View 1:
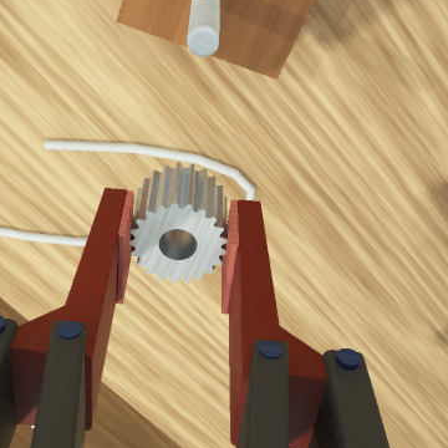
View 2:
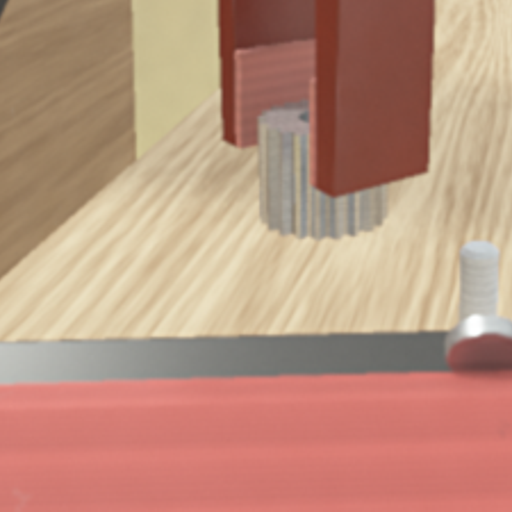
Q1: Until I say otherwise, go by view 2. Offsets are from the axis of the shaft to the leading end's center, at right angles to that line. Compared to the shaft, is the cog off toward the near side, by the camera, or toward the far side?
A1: Toward the near side, 24.1 mm.
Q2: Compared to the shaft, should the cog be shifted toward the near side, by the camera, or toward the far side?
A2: Toward the far side, 24.1 mm.
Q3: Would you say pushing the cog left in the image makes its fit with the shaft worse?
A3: Yes
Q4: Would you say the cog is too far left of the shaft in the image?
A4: Yes
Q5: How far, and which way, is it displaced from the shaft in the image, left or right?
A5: 33.5 mm left
